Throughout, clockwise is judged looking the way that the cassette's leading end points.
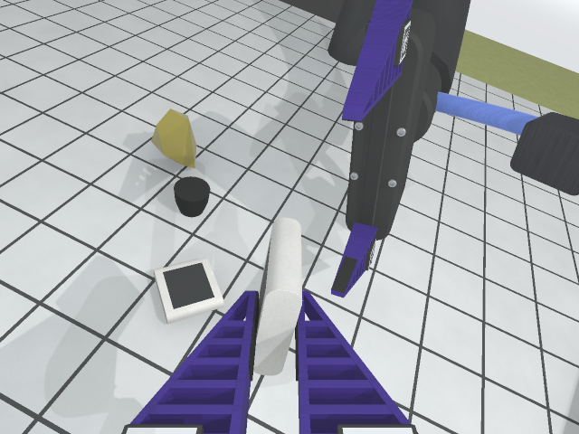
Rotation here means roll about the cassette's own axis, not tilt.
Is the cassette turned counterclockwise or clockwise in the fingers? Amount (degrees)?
clockwise, 11 deg
